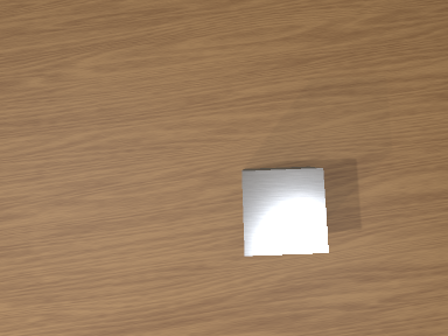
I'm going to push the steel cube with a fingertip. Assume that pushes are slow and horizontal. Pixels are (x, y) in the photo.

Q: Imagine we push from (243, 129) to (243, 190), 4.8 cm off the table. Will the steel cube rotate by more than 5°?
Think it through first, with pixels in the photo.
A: In the photo, it goes mostly down.
The center of mass is at (280, 205). Projected to the push's height, it's at (283, 210).
The push's line passes left of the center of mass.
Pushing down, left of the center of mass, turns it counterclockwise.
Answer: Yes
